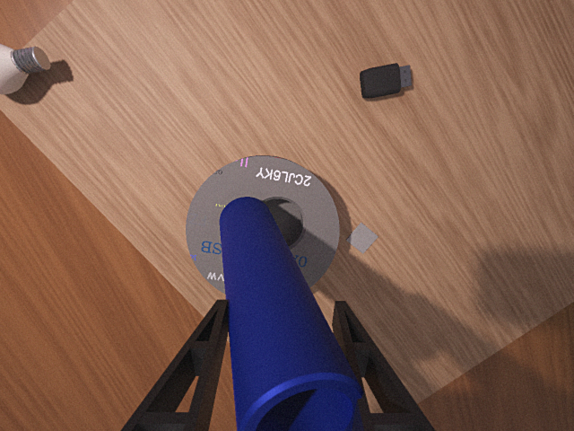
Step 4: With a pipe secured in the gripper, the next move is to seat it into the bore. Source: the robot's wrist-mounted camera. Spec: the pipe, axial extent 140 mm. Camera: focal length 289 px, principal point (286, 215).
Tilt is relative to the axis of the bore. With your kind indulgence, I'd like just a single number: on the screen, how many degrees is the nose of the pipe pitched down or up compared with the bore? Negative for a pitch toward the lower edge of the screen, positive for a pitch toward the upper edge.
+9°
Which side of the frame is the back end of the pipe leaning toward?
Right
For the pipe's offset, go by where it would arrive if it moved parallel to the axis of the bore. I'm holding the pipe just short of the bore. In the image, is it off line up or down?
up
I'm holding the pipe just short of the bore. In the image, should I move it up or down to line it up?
down
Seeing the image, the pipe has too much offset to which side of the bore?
The left
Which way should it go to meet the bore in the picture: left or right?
Right
